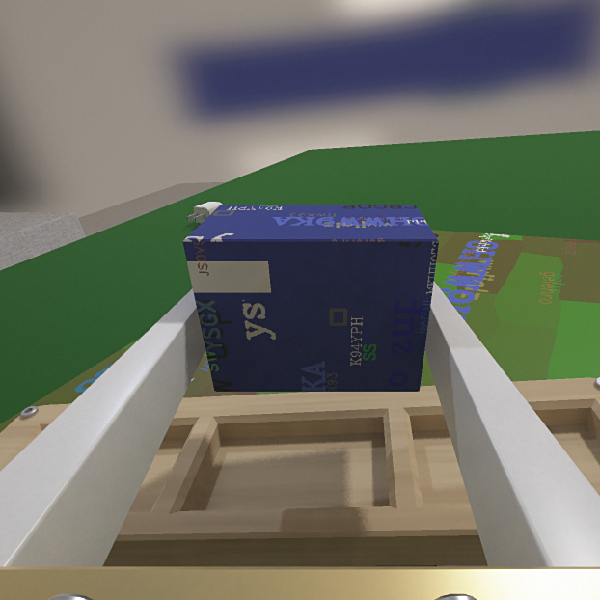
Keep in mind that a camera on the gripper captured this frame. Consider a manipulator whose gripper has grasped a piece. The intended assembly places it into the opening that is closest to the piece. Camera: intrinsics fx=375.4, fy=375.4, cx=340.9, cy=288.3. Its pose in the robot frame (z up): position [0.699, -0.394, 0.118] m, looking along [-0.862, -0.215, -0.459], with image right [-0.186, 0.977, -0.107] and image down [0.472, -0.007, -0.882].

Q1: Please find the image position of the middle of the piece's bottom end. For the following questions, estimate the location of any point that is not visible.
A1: [319, 359]

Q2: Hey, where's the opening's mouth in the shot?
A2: [290, 455]

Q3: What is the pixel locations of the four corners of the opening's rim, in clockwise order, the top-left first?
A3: [216, 420], [382, 412], [389, 502], [178, 507]

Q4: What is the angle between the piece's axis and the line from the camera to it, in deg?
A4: 51

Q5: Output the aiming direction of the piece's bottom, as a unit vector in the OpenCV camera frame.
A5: [0.00, 0.88, 0.47]

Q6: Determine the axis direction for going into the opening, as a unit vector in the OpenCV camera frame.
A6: [0.11, 0.88, 0.46]

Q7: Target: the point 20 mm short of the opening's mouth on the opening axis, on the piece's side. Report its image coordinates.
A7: [279, 410]

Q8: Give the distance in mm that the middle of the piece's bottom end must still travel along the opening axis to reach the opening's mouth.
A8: 29.3 mm

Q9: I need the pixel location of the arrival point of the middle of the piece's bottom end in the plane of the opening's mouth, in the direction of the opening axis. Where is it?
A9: [330, 426]

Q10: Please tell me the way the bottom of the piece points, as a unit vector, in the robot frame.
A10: [0.01, -0.11, -0.99]

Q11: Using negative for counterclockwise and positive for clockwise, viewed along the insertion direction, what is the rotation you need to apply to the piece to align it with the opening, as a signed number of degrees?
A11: +3°

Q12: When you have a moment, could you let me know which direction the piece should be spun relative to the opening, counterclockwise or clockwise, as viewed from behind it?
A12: Clockwise

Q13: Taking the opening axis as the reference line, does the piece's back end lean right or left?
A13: Right

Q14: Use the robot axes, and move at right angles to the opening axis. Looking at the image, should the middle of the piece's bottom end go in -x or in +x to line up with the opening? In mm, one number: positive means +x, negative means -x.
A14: +13.0

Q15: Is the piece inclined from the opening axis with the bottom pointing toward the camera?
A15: No

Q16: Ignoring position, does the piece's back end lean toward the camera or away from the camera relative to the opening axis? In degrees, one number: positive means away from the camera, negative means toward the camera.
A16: -2

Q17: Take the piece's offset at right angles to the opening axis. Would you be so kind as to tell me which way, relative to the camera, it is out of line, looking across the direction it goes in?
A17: Away from the camera

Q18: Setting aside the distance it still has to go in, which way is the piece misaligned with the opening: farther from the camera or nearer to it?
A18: Farther

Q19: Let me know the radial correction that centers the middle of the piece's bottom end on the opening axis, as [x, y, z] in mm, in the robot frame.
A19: [13.0, -10.7, 0.0]

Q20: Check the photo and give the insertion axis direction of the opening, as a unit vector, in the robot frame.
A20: [0.00, 0.00, -1.00]

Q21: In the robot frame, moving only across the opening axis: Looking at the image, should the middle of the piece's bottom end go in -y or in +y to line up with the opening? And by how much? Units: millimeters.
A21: 10.7 mm -y

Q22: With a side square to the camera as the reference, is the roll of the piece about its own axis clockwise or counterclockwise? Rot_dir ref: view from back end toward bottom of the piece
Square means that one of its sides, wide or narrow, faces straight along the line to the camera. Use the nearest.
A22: Clockwise
